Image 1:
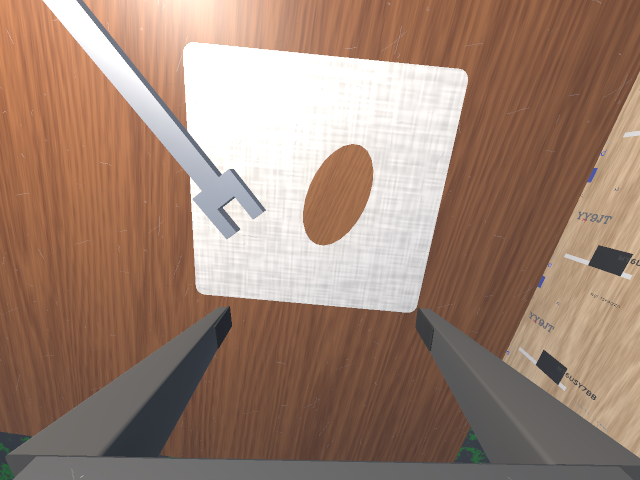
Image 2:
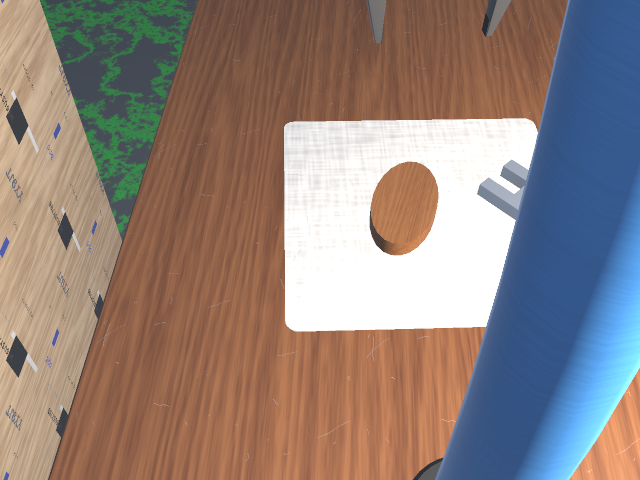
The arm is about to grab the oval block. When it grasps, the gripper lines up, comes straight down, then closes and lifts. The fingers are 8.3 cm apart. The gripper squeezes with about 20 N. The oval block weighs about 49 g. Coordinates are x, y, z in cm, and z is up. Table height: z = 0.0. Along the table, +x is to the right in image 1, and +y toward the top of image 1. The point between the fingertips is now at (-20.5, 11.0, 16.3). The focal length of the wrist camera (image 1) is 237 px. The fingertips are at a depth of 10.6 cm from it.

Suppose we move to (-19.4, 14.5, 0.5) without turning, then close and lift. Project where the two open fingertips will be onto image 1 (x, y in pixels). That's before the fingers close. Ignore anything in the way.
(294, 199) and (373, 199)

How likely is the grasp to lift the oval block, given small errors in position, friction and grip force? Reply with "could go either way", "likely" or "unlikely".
likely

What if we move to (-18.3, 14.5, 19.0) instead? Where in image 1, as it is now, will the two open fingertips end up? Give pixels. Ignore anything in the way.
(259, 265) and (540, 267)

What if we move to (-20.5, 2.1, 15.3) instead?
(252, 438) and (393, 440)

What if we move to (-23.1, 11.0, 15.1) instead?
(188, 302) and (354, 303)

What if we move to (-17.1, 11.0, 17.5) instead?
(304, 335) and (515, 337)

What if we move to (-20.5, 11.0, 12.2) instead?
(256, 278) and (391, 278)

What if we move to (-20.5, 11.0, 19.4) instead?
(194, 371) and (453, 375)

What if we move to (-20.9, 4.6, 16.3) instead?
(235, 422) and (395, 424)

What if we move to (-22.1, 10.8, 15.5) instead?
(204, 310) and (376, 312)
